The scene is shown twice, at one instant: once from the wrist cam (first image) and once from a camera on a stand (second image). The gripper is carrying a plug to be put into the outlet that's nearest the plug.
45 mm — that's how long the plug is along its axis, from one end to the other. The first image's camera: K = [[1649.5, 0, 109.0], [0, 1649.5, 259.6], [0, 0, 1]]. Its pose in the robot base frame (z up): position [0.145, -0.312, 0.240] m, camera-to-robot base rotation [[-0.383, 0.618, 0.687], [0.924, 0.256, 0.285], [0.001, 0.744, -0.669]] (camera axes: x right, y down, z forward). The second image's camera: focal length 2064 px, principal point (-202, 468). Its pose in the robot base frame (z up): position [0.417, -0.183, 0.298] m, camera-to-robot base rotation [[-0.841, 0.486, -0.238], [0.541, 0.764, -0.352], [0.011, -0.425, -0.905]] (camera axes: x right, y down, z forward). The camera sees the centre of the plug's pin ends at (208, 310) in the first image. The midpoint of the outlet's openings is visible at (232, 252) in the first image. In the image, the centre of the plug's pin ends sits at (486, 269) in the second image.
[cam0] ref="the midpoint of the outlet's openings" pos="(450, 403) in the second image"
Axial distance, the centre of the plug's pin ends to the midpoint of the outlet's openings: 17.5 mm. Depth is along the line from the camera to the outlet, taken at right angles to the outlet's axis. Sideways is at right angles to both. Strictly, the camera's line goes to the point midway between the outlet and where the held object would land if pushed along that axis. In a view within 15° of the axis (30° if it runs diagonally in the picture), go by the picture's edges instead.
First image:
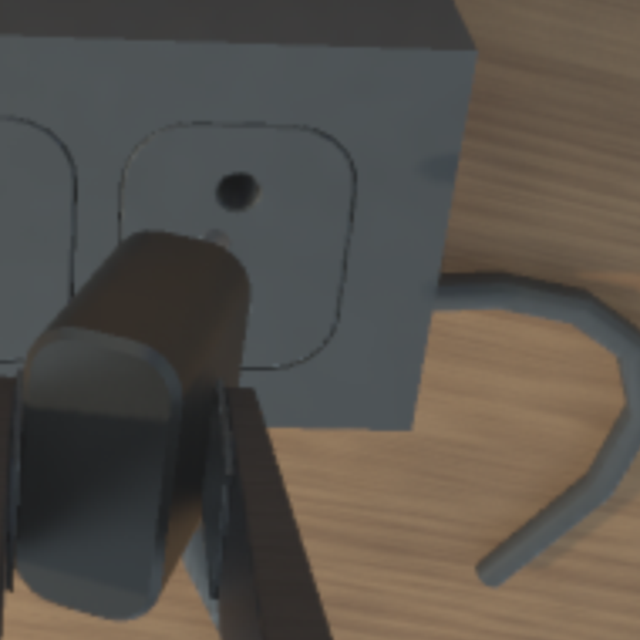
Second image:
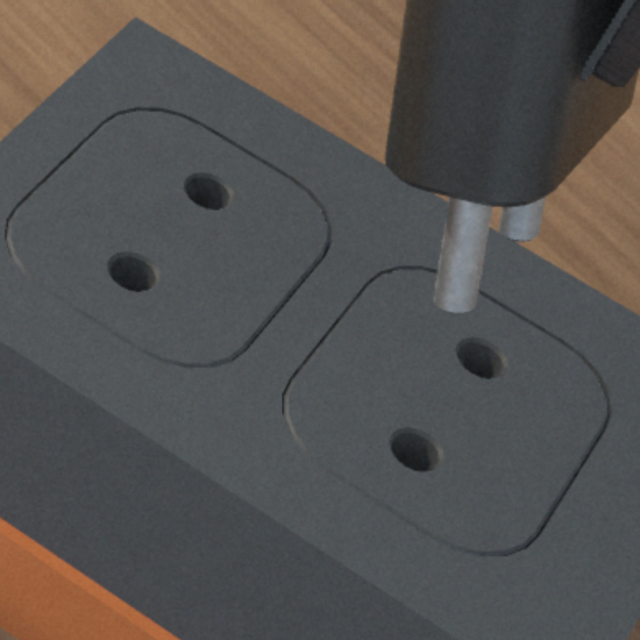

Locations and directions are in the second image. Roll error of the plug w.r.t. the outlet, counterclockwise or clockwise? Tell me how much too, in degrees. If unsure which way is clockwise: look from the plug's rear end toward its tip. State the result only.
clockwise, 1.3°

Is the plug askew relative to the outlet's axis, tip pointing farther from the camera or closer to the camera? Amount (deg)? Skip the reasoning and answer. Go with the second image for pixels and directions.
closer, 8.2°

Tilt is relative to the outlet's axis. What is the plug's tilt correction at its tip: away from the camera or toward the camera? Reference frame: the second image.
The tip needs 8.2° away from the camera.

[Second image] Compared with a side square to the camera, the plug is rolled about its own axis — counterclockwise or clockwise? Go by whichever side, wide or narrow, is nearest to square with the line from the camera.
clockwise

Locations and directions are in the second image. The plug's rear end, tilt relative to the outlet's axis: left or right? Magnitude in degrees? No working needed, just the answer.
left, 19.8°

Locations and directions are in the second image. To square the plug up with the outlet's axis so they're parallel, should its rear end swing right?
yes

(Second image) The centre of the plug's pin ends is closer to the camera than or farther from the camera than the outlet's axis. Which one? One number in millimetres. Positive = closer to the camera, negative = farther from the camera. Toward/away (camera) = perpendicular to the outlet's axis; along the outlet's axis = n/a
-1.9

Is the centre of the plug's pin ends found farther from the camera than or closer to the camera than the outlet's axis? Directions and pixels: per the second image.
farther
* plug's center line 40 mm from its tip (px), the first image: (106, 460)
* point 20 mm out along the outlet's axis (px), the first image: (244, 334)
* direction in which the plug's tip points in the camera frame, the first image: [0.33, -0.38, 0.87]
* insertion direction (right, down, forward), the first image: [-0.01, -0.53, 0.85]
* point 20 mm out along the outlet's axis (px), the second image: (528, 285)
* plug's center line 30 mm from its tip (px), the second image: (531, 8)
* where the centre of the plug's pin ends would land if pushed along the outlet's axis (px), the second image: (421, 372)
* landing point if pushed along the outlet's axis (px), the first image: (200, 240)

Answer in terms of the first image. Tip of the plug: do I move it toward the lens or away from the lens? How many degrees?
Toward the lens, 11.2°

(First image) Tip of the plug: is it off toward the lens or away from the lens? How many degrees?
Away from the lens, 11.2°
